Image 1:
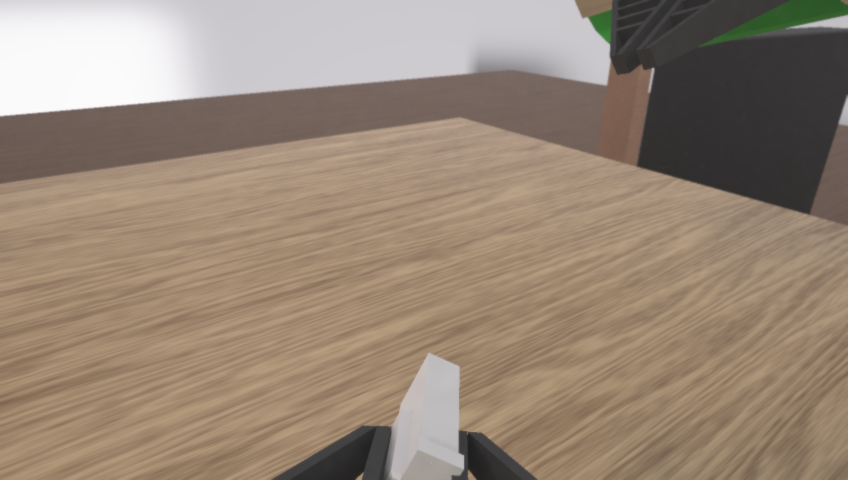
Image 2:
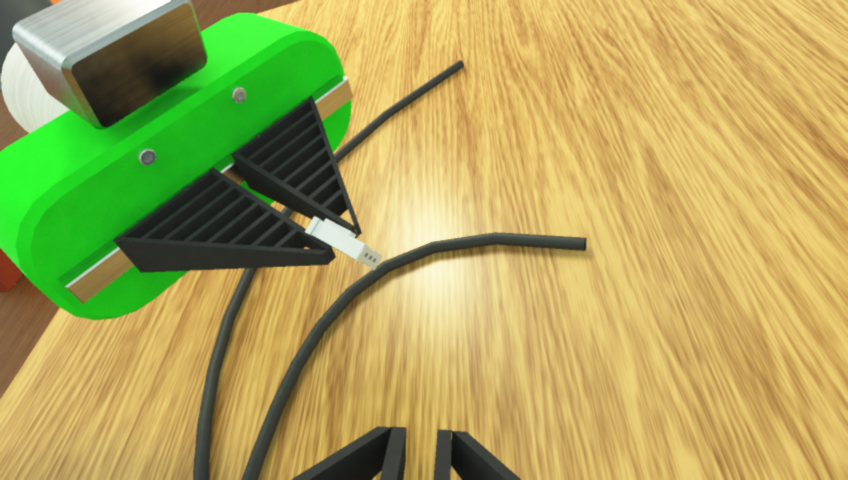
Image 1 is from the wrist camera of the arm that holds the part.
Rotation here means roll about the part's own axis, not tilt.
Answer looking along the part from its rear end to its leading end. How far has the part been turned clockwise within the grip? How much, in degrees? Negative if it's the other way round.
24

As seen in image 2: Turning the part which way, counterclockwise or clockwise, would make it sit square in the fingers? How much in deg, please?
24 degrees clockwise

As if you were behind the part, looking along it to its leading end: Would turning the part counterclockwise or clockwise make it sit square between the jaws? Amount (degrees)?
24 degrees counterclockwise
